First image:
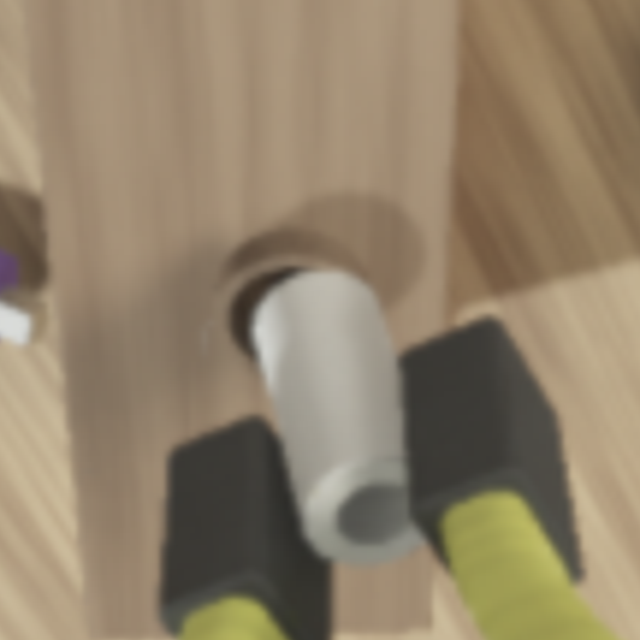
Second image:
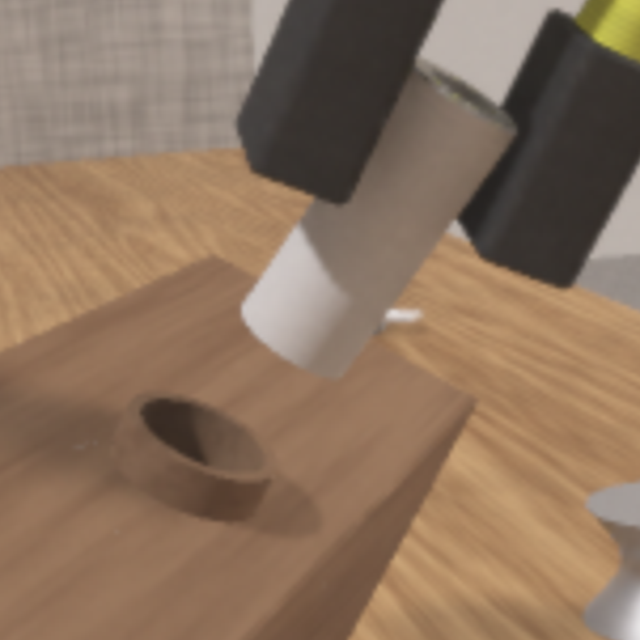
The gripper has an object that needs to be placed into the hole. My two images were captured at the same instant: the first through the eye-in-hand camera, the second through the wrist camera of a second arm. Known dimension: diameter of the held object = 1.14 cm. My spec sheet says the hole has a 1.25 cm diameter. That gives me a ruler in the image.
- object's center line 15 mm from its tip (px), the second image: (385, 207)

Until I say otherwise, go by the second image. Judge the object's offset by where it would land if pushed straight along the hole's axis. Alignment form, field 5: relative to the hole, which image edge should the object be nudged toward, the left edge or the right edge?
Left edge

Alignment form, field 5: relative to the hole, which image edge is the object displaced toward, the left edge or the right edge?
Right edge
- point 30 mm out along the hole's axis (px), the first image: (295, 533)
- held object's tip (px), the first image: (318, 324)
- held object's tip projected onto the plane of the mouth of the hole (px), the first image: (316, 261)
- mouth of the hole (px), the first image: (292, 320)
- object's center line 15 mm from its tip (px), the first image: (348, 423)
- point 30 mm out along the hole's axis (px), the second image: (341, 139)

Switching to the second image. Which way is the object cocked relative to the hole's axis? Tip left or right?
left

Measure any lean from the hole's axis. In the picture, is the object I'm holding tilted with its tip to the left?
Yes
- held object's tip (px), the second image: (293, 340)
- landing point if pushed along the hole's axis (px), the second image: (250, 428)
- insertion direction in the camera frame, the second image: [-0.37, 0.82, 0.44]

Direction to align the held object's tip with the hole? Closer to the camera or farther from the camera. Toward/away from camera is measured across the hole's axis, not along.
closer

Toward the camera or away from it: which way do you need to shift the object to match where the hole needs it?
Toward
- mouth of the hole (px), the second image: (203, 435)
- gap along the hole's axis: 9.9 mm
